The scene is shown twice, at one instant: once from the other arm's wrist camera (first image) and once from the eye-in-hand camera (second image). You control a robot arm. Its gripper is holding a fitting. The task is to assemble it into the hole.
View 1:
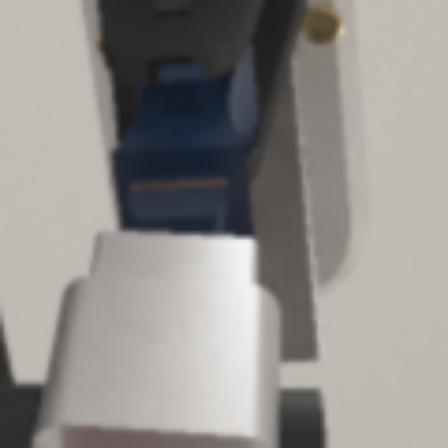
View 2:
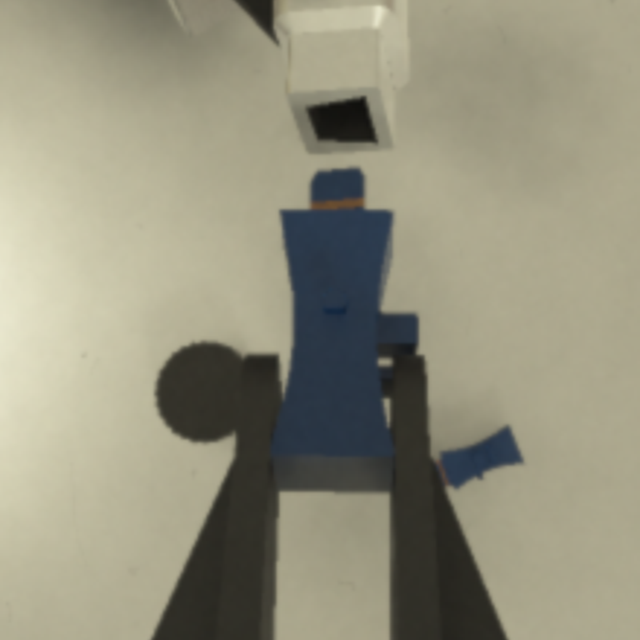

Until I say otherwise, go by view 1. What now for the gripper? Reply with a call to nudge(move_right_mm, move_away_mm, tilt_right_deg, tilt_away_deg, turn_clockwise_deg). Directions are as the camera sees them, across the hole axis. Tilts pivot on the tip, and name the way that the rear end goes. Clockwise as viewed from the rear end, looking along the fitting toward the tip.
nudge(0.0, -0.2, 0, 0, -8)
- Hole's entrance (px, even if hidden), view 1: [174, 283]
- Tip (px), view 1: [179, 238]
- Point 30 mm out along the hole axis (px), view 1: [193, 87]
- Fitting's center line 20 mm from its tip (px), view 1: [192, 110]
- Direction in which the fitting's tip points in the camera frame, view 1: [-0.07, 0.42, -0.90]
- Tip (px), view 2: [338, 182]
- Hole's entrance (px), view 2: [341, 122]
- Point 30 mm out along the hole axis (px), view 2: [336, 452]
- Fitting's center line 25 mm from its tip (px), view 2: [333, 467]
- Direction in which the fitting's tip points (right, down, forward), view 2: [0.02, -0.84, 0.55]
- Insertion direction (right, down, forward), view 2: [0.02, -0.84, 0.54]
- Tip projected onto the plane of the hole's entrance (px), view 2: [339, 122]
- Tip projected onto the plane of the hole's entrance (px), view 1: [174, 286]
